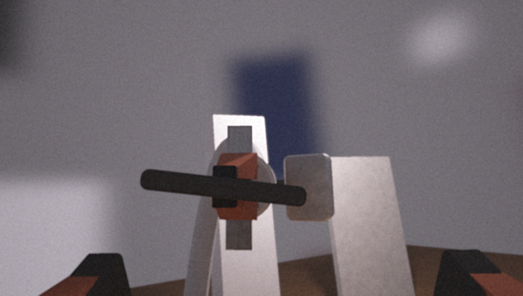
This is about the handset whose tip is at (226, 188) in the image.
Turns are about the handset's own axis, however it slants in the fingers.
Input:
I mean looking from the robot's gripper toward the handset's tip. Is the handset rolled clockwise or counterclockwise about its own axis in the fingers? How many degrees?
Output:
counterclockwise, 7°
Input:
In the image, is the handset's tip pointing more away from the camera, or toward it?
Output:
toward
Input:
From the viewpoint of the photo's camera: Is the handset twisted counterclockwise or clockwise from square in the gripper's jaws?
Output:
clockwise
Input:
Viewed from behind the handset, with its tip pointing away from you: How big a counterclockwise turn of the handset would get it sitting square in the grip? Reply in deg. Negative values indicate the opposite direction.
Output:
-7
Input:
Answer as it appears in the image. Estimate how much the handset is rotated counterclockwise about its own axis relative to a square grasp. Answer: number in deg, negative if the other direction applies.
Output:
-7
